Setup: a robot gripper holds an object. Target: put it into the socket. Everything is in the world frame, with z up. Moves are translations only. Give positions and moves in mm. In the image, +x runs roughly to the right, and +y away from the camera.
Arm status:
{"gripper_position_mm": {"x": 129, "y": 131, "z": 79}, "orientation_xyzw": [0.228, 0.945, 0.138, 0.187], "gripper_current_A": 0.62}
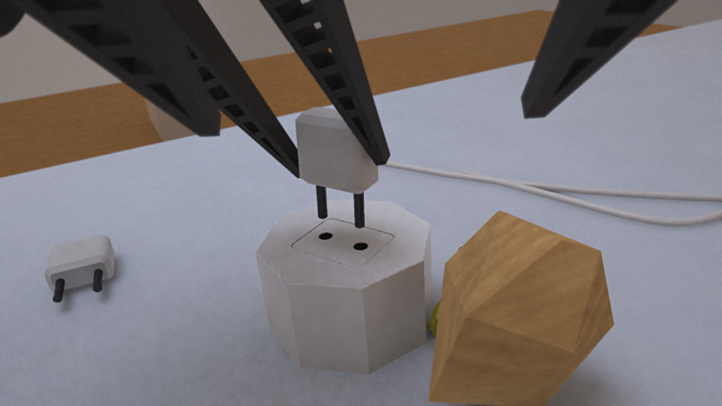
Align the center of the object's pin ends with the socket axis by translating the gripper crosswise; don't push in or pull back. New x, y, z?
{"x": 129, "y": 130, "z": 79}
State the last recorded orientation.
[0.228, 0.945, 0.138, 0.187]
